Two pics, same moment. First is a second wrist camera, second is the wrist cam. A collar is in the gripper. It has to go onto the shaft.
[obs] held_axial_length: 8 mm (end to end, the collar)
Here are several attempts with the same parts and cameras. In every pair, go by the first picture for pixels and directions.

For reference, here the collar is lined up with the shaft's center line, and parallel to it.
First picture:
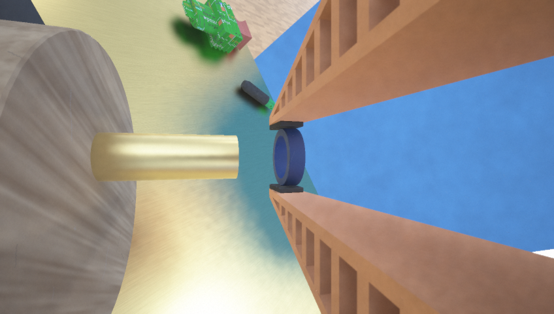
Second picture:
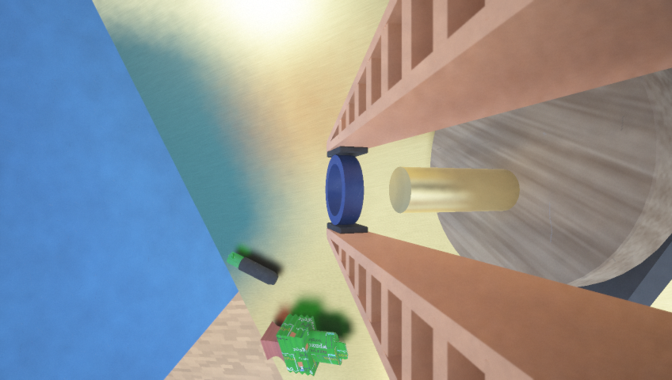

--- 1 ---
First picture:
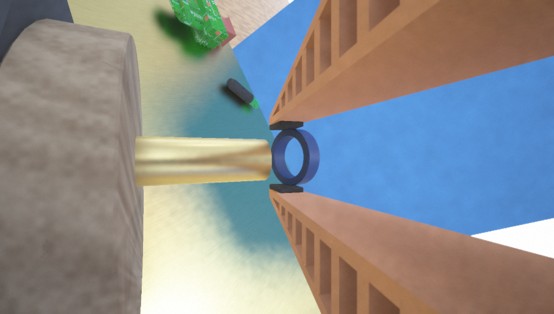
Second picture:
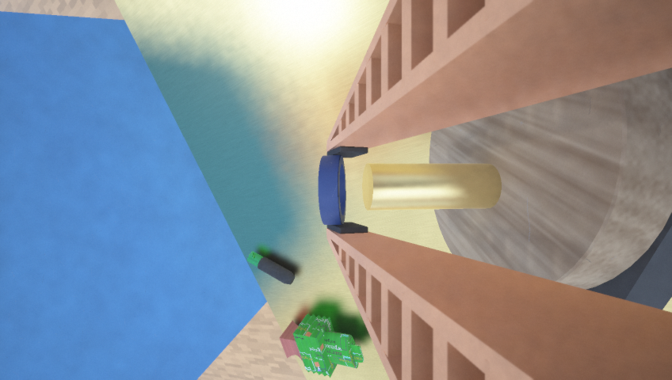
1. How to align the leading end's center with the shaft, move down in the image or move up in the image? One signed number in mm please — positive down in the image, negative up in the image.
1.2
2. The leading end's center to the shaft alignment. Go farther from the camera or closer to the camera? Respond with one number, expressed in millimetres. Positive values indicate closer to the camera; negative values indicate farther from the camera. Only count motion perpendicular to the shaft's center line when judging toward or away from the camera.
-4.6
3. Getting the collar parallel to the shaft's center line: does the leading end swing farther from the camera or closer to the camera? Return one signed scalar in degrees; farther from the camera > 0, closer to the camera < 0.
15
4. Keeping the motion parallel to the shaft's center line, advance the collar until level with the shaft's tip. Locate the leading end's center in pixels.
(267, 157)

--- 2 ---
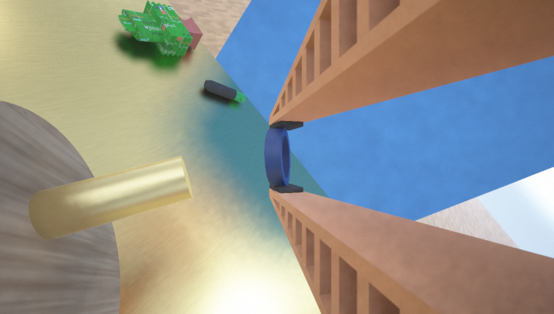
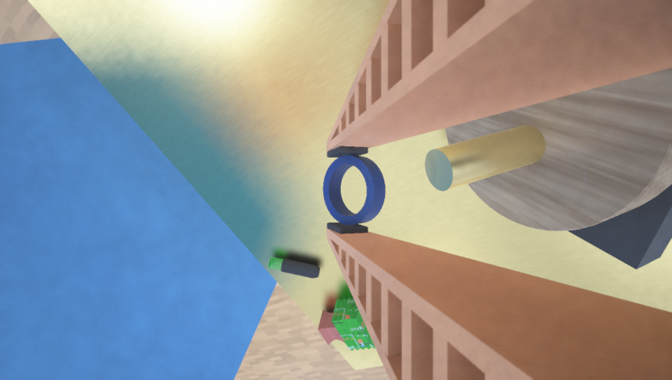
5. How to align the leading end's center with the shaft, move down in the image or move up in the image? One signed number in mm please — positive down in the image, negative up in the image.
-1.7
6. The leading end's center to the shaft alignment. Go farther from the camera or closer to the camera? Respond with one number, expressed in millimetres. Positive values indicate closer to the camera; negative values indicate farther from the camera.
-1.1
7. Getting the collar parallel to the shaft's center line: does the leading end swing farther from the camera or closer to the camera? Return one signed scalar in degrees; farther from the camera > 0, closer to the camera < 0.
-28
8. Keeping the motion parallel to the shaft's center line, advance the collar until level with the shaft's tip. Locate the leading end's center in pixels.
(187, 180)

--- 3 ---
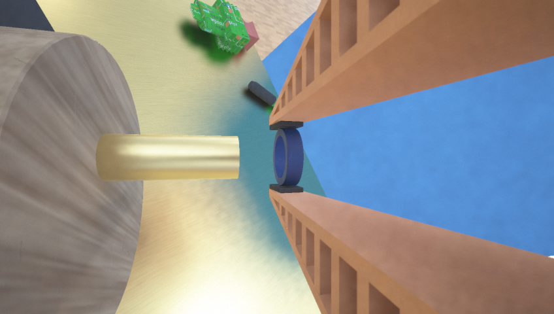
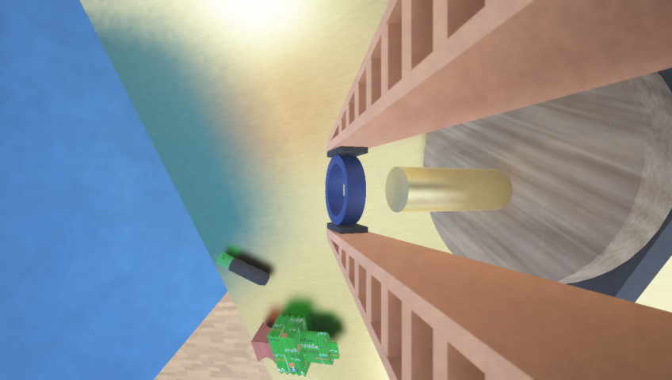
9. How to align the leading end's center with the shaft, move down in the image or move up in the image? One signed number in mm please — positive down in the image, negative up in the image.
0.2
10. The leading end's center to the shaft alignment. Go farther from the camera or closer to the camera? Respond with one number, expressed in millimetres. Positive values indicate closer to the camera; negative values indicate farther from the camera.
-0.3
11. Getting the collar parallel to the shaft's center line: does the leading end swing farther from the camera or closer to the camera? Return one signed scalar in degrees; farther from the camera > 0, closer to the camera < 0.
0
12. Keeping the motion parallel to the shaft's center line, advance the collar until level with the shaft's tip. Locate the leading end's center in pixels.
(237, 156)

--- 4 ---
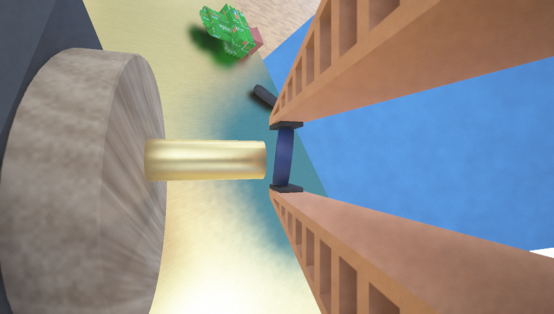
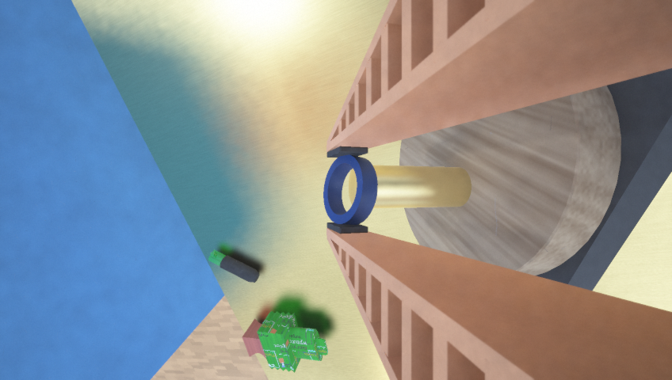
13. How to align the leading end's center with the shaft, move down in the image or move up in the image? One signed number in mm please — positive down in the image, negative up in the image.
2.0
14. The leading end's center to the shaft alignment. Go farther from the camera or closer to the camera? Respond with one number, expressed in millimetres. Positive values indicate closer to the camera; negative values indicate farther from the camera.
-11.5
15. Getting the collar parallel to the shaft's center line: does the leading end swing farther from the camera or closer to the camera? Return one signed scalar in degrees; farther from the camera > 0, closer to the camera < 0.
-15
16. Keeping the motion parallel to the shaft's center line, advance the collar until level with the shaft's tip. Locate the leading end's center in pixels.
(267, 156)
